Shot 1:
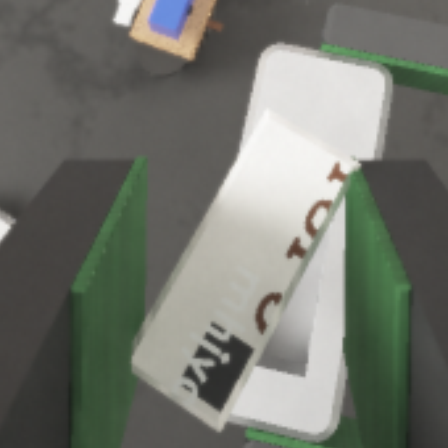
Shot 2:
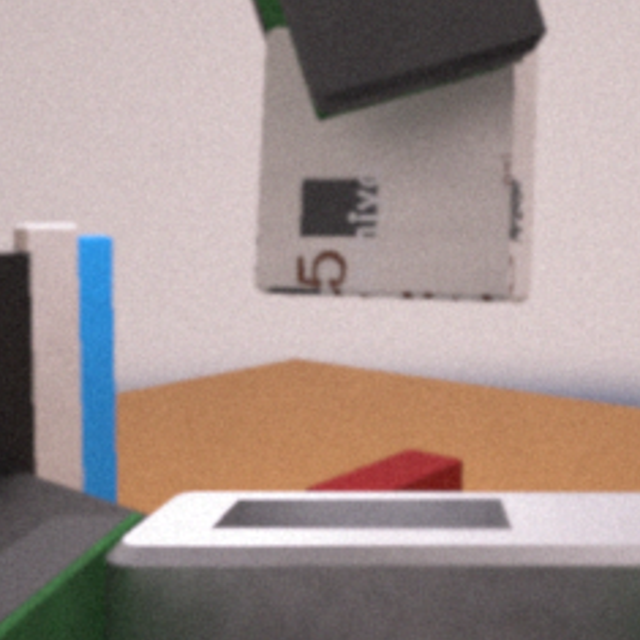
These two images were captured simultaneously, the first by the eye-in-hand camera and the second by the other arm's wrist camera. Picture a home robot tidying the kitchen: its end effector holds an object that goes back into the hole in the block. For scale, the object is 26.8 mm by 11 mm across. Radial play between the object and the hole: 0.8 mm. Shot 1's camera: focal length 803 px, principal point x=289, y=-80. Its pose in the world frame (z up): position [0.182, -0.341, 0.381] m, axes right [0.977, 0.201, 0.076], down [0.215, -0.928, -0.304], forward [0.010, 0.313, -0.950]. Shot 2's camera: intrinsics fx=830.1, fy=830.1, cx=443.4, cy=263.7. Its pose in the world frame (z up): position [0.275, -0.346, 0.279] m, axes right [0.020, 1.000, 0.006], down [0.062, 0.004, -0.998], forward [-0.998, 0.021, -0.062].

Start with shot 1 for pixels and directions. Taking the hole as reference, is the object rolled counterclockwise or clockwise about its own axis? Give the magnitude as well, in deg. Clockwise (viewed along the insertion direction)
18° clockwise
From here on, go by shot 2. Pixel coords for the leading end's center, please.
x=394, y=298
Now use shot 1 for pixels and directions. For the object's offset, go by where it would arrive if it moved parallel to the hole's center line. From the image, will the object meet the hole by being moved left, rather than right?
No
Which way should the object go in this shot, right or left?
It should go right.
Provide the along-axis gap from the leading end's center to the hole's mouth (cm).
2.2
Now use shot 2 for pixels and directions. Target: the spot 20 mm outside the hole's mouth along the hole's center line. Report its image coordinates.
x=367, y=313
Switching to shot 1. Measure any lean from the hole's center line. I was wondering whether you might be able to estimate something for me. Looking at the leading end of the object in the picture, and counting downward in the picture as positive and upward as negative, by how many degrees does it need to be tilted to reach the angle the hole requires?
-2°
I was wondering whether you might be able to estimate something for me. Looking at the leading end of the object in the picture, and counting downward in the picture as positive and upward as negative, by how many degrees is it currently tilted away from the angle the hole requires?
+2°
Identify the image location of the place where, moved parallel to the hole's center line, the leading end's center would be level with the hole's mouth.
x=269, y=242
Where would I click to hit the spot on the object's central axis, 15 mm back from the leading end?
x=252, y=255
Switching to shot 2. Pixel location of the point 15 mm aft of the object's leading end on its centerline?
x=399, y=156
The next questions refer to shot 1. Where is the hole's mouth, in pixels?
x=282, y=264
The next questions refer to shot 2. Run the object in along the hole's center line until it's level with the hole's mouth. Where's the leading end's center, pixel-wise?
x=392, y=506
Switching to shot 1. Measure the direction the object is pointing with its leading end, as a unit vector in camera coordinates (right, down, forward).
[0.02, 0.35, 0.93]
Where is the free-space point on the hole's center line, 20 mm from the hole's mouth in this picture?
x=277, y=276
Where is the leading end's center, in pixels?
x=260, y=251
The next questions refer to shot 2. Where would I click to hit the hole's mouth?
x=365, y=513
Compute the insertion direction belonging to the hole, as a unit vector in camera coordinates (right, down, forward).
[-0.01, 1.00, -0.05]
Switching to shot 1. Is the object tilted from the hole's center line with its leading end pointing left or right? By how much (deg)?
1° left
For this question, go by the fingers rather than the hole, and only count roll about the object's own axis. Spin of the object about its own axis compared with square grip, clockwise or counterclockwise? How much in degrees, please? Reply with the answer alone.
30° clockwise
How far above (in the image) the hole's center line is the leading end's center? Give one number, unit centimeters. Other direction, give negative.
0.3
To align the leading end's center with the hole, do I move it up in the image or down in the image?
down
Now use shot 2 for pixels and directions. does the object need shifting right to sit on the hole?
no
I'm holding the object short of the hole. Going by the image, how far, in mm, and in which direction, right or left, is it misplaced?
3 mm, right
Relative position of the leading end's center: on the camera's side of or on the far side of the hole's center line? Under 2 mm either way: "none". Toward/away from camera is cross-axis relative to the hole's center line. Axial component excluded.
far side
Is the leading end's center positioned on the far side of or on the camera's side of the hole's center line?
far side
